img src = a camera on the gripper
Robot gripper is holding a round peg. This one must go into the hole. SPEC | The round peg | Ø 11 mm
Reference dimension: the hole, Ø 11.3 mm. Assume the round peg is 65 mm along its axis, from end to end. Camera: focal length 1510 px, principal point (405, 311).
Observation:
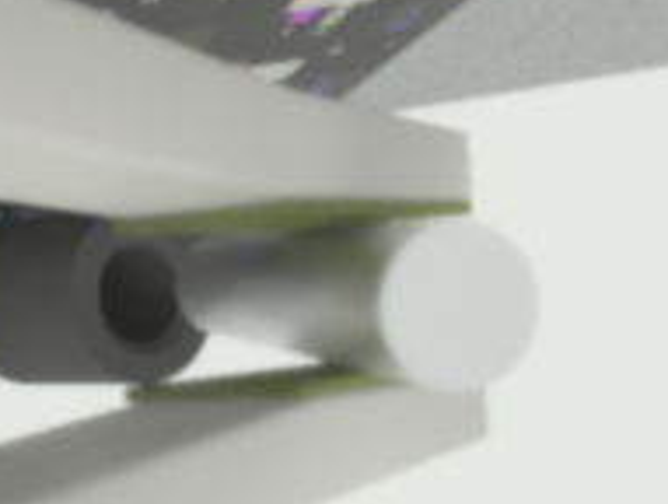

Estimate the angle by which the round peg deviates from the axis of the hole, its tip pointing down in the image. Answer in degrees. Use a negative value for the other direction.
-2
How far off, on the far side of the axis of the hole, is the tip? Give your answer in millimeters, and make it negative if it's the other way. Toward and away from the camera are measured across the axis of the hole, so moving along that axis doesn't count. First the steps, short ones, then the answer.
Tip at (227, 284), hole at (146, 293)
Gap along the axis ≈ 13.7 mm
Pushed straight in, it lands at (145, 289)
Its miss has a component of 0.3 px closer to the camera
Scale that way ≈ 7.2 px/mm
Offset = 0.3 / 7.2 = 0.0 mm
Final answer: 0.0
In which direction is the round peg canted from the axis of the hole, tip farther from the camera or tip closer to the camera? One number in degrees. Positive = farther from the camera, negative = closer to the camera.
28
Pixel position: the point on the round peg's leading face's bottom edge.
(230, 336)
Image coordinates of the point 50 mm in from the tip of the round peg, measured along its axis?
(382, 298)
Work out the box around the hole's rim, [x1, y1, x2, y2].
[104, 242, 185, 344]
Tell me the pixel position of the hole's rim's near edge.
(104, 296)
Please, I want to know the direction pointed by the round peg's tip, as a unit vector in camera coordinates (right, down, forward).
[-0.34, -0.04, 0.94]
